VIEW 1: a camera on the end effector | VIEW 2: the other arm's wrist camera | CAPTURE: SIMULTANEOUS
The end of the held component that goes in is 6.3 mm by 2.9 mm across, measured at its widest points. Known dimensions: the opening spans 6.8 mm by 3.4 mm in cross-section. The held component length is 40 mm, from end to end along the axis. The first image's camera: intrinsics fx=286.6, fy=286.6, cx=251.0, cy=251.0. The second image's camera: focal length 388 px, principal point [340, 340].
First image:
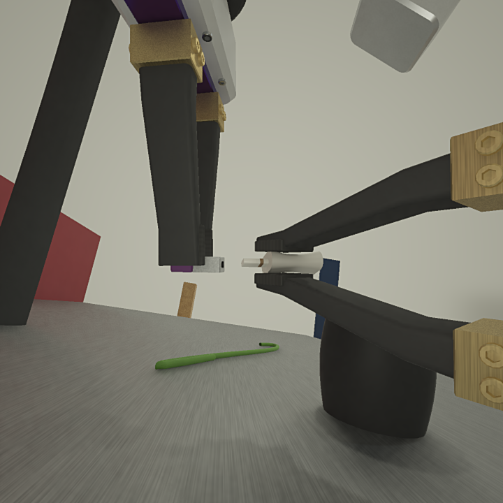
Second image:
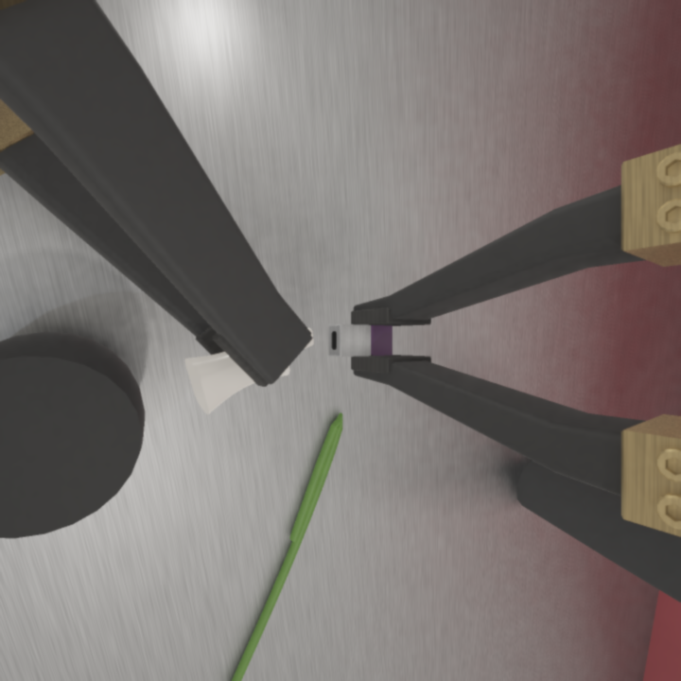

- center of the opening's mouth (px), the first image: [222, 264]
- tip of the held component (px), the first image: [242, 262]
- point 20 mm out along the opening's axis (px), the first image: [261, 265]
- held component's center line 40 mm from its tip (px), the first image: [314, 263]
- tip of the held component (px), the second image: [310, 336]
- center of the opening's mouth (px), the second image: [334, 340]
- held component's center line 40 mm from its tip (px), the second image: [198, 386]
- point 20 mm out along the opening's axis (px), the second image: [284, 340]
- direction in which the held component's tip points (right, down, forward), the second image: [0.75, -0.36, 0.55]
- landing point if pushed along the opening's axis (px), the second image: [335, 336]
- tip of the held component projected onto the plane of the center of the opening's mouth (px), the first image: [222, 262]
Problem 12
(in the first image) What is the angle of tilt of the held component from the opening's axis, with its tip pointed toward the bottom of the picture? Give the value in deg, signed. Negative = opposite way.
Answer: 0
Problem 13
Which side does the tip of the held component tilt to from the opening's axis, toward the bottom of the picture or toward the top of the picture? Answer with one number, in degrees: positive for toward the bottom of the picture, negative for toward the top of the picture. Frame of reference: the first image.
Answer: 0
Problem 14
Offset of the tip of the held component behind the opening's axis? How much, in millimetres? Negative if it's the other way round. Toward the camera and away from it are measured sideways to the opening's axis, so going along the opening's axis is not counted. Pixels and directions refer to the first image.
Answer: -1.4
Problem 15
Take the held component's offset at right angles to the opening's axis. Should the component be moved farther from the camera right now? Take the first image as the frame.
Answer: Yes
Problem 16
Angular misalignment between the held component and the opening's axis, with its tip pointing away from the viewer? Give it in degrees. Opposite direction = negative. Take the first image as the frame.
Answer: -21
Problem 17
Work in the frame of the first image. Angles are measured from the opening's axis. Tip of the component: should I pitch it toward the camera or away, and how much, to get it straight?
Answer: Away, 21°
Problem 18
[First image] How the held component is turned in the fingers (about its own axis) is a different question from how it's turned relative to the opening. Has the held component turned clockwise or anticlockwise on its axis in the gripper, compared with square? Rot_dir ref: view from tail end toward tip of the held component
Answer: clockwise
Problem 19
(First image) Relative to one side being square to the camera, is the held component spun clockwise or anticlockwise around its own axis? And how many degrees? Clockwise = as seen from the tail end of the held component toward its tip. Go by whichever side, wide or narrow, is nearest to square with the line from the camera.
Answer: Can't tell exactly from this view: probably between 42° clockwise and 4° clockwise. A closer look or another angle would help.
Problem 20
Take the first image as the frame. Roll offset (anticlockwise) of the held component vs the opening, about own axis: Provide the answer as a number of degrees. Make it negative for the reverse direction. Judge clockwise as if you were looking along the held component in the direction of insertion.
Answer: -22
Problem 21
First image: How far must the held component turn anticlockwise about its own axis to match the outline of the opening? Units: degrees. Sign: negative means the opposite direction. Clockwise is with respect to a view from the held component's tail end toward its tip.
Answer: +22
